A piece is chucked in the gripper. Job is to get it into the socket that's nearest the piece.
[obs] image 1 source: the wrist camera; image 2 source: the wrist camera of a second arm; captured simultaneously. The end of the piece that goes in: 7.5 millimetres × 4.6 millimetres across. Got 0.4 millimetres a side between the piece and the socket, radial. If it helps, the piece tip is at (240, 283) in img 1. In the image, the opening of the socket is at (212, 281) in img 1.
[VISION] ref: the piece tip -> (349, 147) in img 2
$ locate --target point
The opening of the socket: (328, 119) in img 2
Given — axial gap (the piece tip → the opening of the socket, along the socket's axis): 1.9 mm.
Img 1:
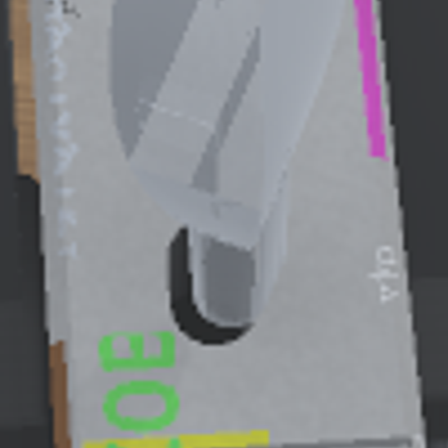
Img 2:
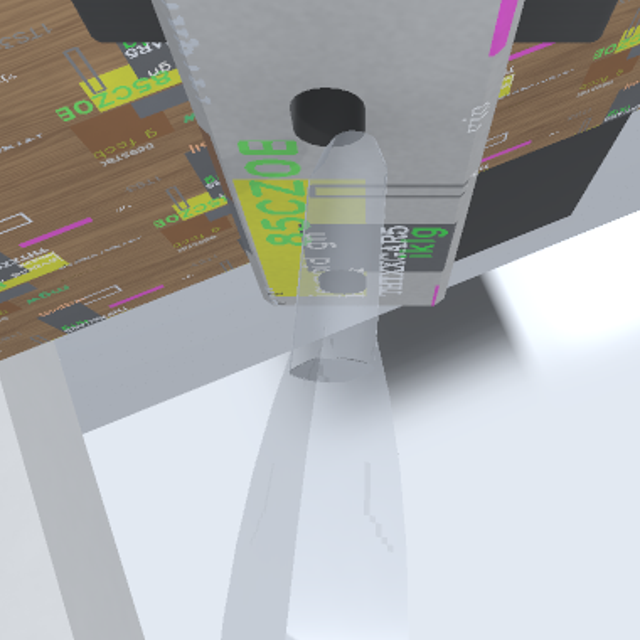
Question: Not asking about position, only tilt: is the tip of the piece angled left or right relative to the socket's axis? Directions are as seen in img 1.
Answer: right
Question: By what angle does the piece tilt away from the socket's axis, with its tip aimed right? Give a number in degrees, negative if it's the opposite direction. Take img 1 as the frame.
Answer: +4
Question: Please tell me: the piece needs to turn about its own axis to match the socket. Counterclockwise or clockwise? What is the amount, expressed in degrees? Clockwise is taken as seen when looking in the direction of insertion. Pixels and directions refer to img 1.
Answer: 26° counterclockwise
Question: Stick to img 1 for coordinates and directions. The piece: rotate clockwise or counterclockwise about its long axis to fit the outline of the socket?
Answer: counterclockwise
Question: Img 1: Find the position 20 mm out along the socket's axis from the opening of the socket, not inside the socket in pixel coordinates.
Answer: (229, 158)
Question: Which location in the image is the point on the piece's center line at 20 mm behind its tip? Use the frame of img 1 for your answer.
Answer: (237, 157)
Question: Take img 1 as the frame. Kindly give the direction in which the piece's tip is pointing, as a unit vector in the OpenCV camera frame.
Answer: [-0.02, 0.29, 0.96]
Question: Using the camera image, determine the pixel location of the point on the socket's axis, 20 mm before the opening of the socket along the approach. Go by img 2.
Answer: (323, 383)
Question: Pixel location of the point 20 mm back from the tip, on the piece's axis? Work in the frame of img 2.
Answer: (327, 413)
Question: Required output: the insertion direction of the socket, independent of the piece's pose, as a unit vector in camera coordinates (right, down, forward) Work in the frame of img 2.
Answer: [0.00, -0.94, 0.33]
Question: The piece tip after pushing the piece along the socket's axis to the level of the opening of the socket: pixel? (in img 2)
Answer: (349, 125)
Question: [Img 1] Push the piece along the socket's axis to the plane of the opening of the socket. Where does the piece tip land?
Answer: (238, 293)
